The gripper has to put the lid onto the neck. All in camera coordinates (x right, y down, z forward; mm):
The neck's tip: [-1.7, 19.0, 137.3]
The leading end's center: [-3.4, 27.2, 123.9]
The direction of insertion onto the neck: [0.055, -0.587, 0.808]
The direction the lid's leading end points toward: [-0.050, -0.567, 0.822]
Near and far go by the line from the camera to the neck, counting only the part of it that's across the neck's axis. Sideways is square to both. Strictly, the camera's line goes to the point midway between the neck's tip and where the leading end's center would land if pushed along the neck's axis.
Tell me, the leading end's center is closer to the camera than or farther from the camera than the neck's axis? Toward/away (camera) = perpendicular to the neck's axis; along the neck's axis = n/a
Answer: closer
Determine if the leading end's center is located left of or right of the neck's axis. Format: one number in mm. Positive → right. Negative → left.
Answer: -0.9
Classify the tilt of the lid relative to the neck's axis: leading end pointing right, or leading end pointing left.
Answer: left
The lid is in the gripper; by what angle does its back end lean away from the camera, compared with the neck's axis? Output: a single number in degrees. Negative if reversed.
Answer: -2
